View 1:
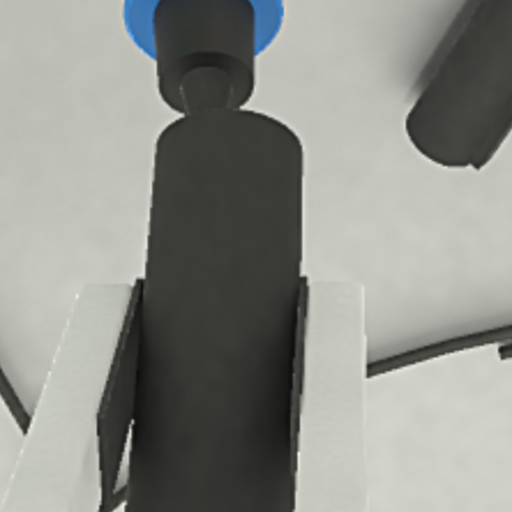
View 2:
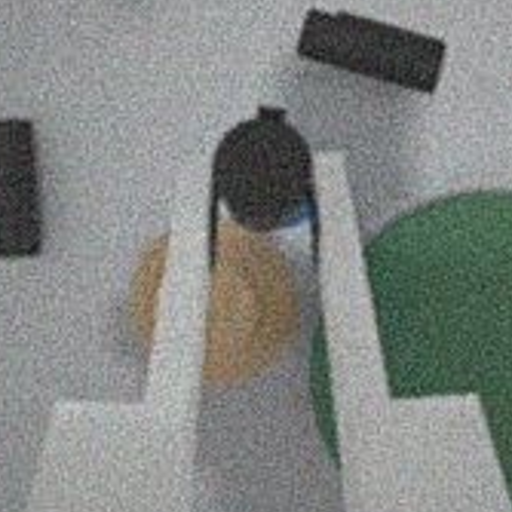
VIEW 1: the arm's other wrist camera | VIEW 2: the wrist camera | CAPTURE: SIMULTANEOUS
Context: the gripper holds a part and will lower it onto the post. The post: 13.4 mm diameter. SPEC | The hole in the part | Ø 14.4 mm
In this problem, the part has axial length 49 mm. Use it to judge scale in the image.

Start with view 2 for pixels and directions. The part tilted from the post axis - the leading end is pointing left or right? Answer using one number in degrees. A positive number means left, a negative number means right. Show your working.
Leading end at (263, 194)
30 mm back along its center line: (263, 179)
If it were straight, that would be at (249, 197)
The difference has a component of 13.1 px right
At about 5.18 px/mm, that's 13.1 / 5.18 = 2.5 mm
Its back end leans asin(2.5 / 30) = 5° that way, so its leading end points left
So: 5

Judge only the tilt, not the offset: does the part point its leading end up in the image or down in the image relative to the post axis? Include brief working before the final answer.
Leading end at (263, 194)
30 mm back along its center line: (263, 179)
If it were straight, that would be at (249, 197)
The difference has a component of 17.9 px up in the image
At about 5.17 px/mm, that's 17.9 / 5.17 = 3.5 mm
Its back end leans asin(3.5 / 30) = 7° that way, so its leading end points down in the image
So: down

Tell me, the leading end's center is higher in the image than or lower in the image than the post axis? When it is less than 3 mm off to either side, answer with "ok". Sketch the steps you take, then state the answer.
Leading end at (263, 194), post at (275, 189)
Gap along the axis ≈ 3.9 mm
Pushed straight on, it lands at (264, 193)
Its miss has a component of 4.5 px down in the image
Scale that way ≈ 4.34 px/mm
Offset = 4.5 / 4.34 = 1.0 mm
So: ok
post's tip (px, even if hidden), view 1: (208, 133)
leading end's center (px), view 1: (229, 150)
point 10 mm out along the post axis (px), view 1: (210, 196)
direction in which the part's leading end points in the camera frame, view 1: [0.01, -0.76, 0.65]
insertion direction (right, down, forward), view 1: [-0.08, -0.67, 0.73]
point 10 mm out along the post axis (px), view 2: (272, 190)
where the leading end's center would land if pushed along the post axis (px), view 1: (228, 126)
